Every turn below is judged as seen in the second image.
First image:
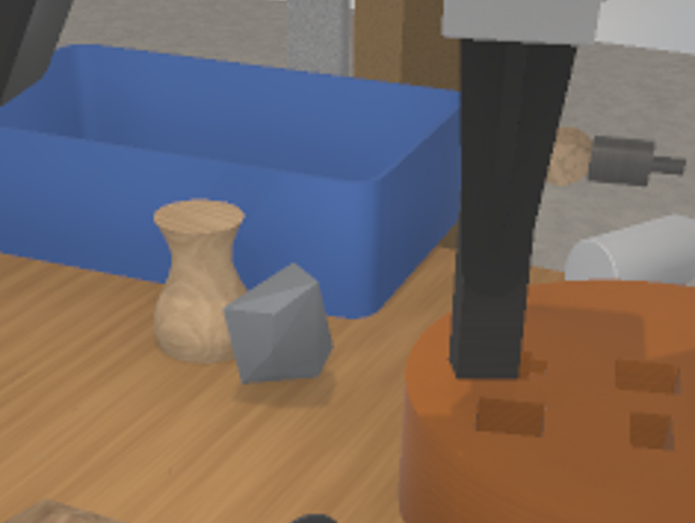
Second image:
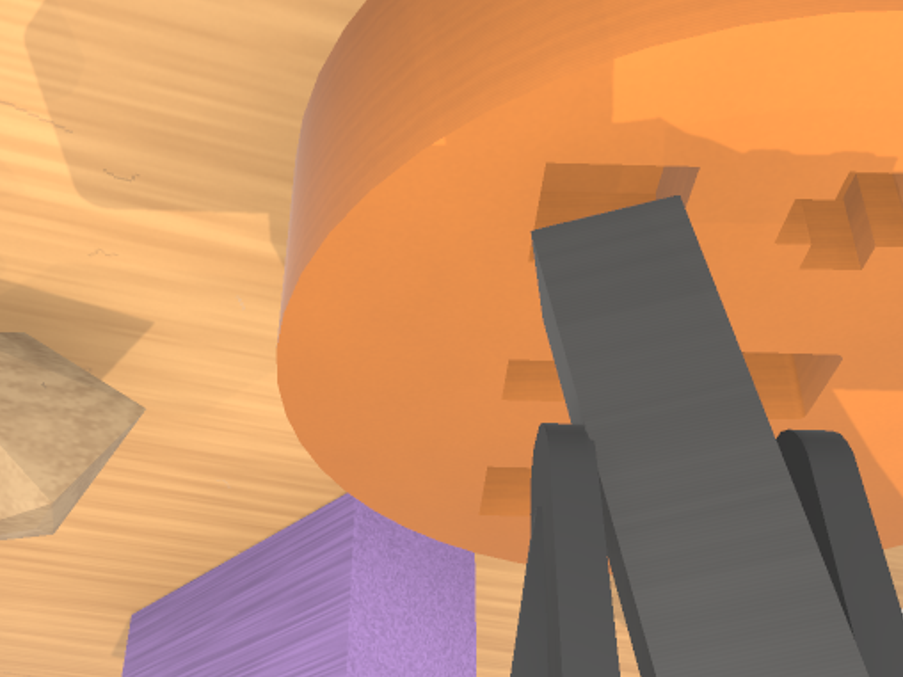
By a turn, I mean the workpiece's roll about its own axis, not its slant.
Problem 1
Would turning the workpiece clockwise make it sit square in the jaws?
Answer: yes
